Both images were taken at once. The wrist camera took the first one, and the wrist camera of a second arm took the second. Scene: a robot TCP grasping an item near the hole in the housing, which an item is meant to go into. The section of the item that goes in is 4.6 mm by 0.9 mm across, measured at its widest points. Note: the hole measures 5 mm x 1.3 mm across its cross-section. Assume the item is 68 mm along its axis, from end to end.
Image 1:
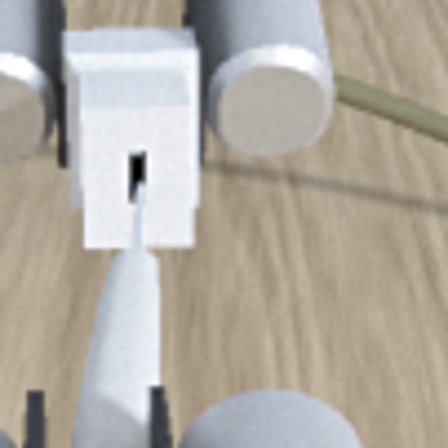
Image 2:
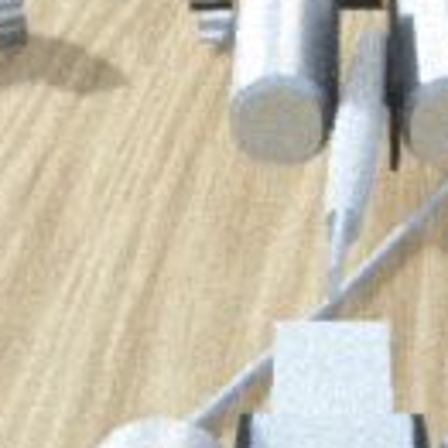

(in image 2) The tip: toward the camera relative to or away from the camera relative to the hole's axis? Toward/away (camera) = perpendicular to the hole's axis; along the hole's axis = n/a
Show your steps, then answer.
Image 2: tip at [332, 285], hole at [331, 376]
Image 1: tip at [141, 206], hole at [137, 178]
Let g be the gap along the axis, d the offset away from image 2's camera, and s the offset to the right in image 2
s ≈ 0.1 mm
In image 2 it looks 9.4 mm out along the axis: 0.68 g - 0.73 d = 9.4
In image 1 it looks 2.5 mm out along the axis: 0.35 g + 0.93 d - 0.08 s = 2.5
Solving: g = 11.9 mm, d = -1.8 mm
=> Toward
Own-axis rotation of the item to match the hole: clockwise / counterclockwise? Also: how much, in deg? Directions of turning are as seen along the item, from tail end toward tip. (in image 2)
Counterclockwise, 3°
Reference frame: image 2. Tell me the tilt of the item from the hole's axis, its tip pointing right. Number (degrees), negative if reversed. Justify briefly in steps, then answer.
Tip at [332, 285]
50 mm back along its center line: [365, 89]
If it were straight, that would be at [332, 53]
The difference has a component of 34.1 px right
At about 7.4 px/mm, that's 34.1 / 7.4 = 4.6 mm
Its tail end leans asin(4.6 / 50) = 5° that way, so its tip points left
=> -5
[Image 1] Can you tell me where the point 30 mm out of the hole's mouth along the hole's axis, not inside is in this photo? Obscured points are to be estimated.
[152, 311]
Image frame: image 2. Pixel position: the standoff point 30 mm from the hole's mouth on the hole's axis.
[331, 198]
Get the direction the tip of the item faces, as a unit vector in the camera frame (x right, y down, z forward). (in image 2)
[-0.09, 0.68, -0.72]
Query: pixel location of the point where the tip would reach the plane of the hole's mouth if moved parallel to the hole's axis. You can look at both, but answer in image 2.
[332, 363]
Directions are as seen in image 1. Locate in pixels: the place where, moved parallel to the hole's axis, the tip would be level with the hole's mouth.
[136, 161]
